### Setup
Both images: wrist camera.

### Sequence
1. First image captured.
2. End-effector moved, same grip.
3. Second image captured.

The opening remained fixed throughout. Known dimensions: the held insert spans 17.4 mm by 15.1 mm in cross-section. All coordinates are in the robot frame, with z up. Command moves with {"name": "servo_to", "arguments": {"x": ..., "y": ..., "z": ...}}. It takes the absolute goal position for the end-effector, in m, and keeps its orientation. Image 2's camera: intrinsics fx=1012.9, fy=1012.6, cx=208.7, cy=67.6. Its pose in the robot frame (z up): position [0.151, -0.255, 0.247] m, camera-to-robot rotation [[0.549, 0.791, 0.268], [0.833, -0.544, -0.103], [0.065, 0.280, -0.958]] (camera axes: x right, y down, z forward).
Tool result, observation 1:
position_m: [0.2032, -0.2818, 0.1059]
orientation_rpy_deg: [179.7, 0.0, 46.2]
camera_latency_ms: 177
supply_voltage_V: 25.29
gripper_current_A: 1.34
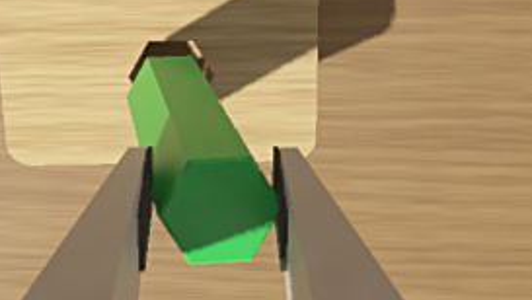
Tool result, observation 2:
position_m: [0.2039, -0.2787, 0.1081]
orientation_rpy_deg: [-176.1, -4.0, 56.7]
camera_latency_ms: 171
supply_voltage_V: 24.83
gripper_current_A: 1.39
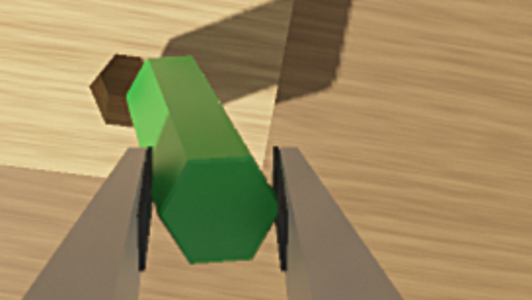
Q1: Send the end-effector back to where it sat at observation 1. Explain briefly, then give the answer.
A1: Now at [0.2039, -0.2787, 0.1081]
Move by [-0.0007, -0.0031, -0.0022]
x: 0.2039 - 0.0007 = 0.2032
y: -0.2787 - 0.0031 = -0.2818
z: 0.1081 - 0.0022 = 0.1059
Answer: {"name": "servo_to", "arguments": {"x": 0.2032, "y": -0.2818, "z": 0.1059}}
